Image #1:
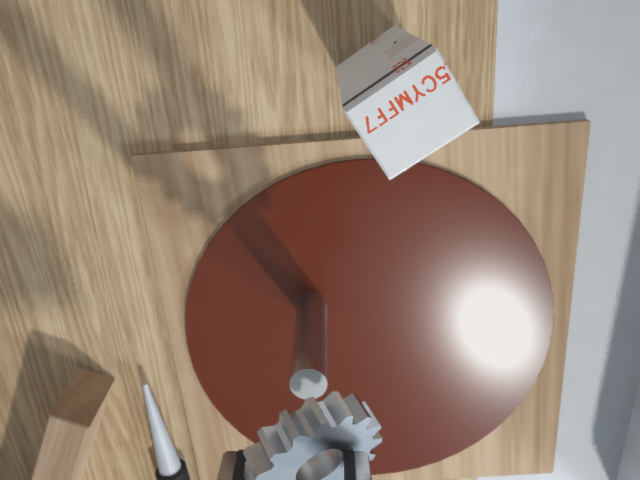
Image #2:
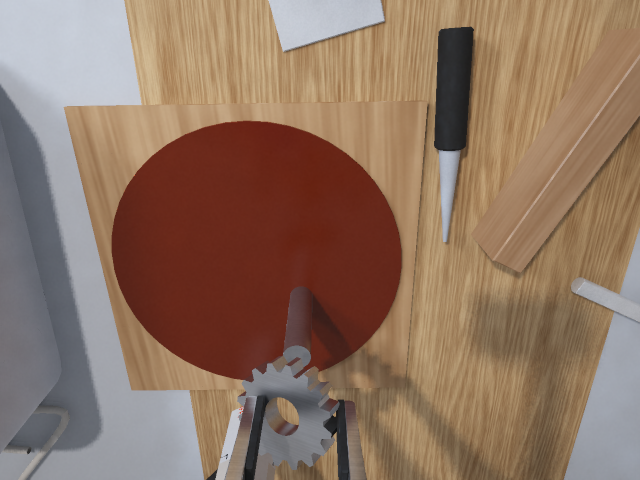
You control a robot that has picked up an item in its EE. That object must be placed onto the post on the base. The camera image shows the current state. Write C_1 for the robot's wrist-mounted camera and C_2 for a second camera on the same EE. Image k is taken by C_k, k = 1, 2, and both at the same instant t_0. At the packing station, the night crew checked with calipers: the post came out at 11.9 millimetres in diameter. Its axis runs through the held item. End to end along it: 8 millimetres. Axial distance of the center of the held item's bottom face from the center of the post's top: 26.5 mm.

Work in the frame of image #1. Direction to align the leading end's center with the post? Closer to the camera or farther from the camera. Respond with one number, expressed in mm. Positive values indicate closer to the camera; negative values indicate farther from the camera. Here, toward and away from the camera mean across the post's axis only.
-1.4

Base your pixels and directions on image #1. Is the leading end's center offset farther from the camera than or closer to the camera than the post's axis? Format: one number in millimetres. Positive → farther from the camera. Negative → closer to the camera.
-1.4

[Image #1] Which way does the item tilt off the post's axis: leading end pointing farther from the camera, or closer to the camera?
closer

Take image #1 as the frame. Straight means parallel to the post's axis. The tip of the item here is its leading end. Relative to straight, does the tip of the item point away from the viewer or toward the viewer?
toward

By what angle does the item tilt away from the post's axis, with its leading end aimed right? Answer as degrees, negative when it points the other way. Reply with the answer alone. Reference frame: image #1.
-27

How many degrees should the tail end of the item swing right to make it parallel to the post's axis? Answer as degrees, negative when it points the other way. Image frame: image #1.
-27
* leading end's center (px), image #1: [306, 441]
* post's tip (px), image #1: [308, 384]
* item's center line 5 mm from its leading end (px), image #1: [314, 456]
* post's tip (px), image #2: [296, 357]
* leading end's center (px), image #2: [293, 406]
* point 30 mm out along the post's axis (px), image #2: [292, 410]
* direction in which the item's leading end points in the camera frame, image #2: [0.43, -0.09, 0.90]
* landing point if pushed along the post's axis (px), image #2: [296, 359]
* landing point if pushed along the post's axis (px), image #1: [308, 380]
